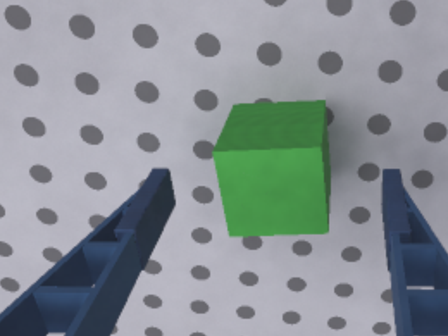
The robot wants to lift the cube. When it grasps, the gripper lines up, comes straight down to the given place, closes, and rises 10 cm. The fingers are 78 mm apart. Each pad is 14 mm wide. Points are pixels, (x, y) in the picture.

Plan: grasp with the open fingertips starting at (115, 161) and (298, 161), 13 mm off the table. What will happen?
A finger hits the cube on the way in.
